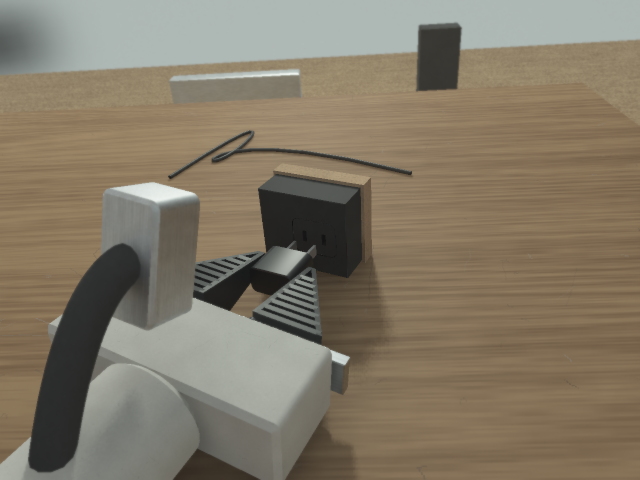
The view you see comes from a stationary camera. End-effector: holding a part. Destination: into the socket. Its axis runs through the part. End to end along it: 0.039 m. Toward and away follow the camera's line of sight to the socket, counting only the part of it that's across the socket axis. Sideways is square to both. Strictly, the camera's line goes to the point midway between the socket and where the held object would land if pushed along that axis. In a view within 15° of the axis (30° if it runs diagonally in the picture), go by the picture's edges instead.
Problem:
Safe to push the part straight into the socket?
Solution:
Yes. It's lined up and straight, so push it straight in.
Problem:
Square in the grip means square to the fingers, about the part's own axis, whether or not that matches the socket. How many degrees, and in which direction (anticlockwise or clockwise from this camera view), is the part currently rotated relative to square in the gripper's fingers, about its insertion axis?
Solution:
5°, anticlockwise
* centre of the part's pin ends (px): (305, 247)
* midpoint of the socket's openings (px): (314, 237)
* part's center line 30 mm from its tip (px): (279, 275)
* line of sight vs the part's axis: 43°
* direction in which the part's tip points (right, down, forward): [0.45, -0.50, 0.74]
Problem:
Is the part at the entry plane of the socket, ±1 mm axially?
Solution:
no
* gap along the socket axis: 11 mm
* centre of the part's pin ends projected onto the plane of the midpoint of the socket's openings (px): (314, 238)
